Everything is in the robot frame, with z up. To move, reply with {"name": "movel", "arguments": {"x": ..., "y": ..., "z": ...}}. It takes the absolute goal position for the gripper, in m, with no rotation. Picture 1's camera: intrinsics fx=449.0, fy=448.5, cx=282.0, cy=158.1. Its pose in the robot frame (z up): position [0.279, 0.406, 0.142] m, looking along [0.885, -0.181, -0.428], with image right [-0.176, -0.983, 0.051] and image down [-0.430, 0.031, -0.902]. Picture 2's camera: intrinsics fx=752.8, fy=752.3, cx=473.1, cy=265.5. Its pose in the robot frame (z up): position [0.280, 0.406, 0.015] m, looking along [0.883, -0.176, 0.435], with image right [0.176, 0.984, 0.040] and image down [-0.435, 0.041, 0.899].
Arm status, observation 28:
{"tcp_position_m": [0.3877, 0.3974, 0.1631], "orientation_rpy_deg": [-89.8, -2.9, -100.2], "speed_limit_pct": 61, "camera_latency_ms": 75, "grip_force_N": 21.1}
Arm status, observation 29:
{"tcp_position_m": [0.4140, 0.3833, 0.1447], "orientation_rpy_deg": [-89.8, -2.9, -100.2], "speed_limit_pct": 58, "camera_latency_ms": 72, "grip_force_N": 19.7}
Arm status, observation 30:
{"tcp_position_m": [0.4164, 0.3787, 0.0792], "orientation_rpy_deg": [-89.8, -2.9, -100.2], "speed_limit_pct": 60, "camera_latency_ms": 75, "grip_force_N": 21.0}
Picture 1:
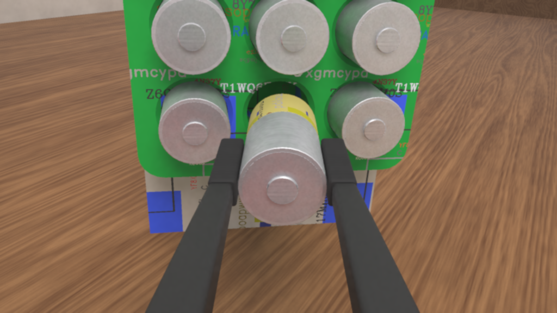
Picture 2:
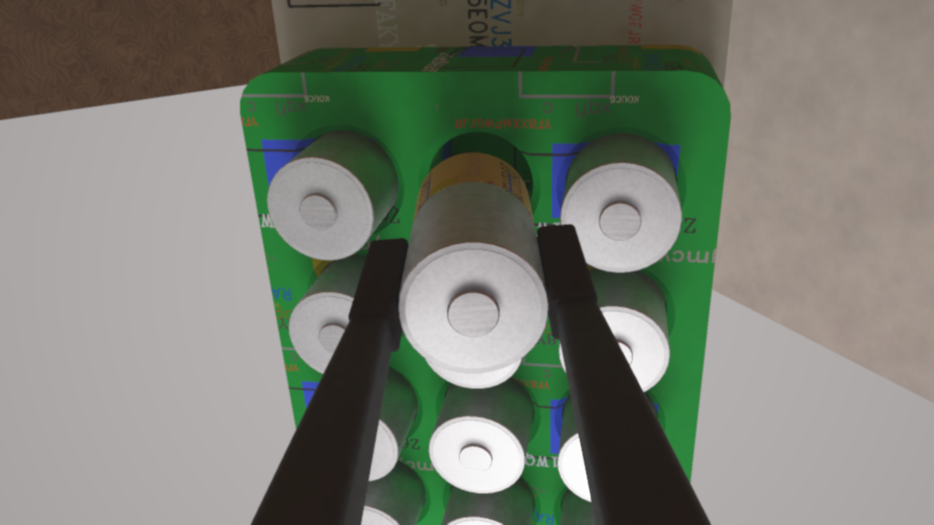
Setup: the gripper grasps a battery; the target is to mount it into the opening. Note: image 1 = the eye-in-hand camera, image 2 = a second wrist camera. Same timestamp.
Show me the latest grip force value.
21.0 N
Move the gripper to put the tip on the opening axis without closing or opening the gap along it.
{"name": "movel", "arguments": {"x": 0.4164, "y": 0.3776, "z": 0.0792}}
